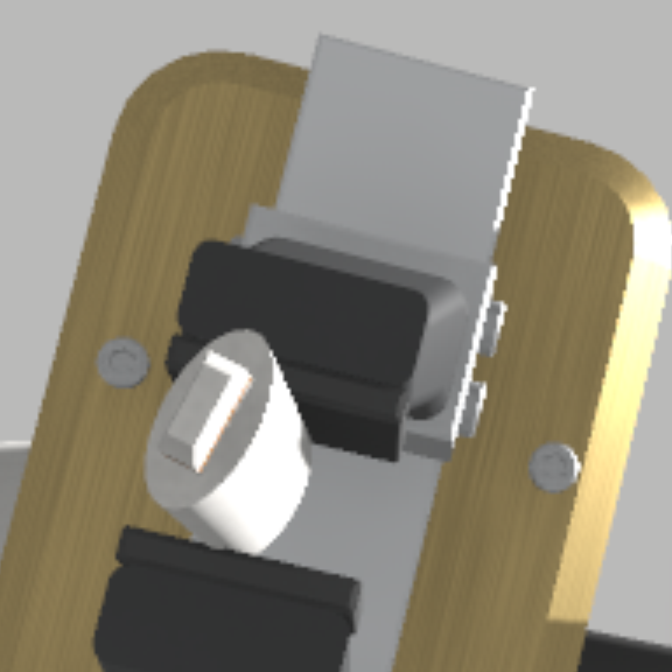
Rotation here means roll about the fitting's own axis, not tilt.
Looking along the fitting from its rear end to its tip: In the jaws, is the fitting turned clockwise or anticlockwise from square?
anticlockwise
